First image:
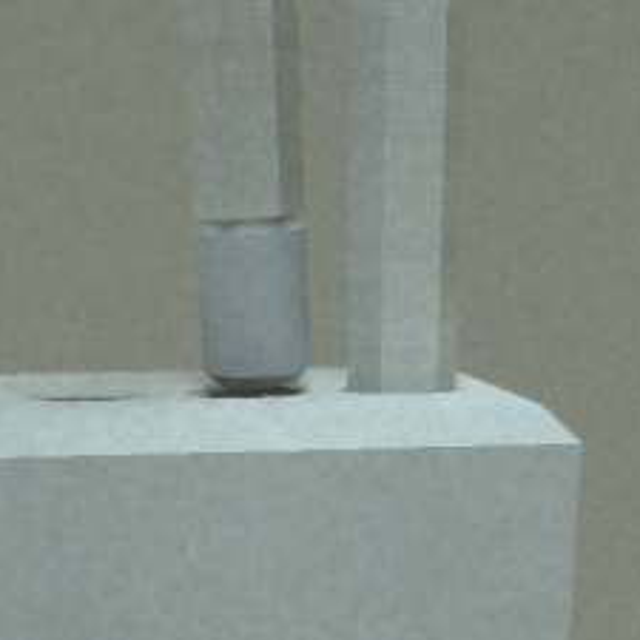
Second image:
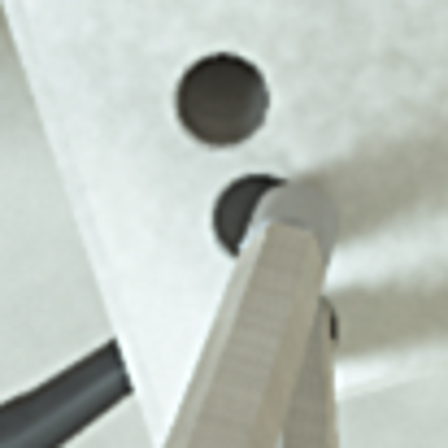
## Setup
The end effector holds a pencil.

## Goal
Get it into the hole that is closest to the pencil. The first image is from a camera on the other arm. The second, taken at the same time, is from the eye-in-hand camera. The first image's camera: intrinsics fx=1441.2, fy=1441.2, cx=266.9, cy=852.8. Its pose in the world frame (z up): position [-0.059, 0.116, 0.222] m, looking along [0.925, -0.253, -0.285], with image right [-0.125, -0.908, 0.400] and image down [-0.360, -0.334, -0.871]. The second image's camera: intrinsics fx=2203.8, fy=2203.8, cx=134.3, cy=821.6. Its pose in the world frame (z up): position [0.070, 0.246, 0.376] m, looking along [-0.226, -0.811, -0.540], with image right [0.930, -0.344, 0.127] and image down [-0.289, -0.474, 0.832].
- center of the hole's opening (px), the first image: (246, 392)
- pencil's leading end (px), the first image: (257, 380)
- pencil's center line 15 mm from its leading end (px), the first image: (246, 159)
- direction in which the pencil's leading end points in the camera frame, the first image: [0.05, 0.87, 0.49]
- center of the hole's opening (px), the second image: (258, 219)
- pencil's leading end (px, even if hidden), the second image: (297, 221)
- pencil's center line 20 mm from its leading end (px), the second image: (271, 298)
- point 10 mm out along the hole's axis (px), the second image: (257, 257)
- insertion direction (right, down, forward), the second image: [0.05, -0.56, 0.83]
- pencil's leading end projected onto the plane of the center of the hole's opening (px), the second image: (297, 219)
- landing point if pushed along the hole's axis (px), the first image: (258, 387)
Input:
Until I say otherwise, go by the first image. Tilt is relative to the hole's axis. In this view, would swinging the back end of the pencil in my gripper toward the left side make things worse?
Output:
Yes
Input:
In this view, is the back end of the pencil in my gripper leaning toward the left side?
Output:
Yes
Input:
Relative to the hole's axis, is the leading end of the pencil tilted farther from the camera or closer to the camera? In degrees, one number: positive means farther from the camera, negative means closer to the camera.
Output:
6.9
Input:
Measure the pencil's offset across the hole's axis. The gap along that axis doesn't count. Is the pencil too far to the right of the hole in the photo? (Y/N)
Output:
Y
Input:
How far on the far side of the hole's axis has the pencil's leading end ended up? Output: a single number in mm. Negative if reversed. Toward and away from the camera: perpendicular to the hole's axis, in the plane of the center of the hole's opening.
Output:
3.6
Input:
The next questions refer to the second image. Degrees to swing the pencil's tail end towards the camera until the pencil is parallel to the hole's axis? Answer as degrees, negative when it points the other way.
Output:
-0.6
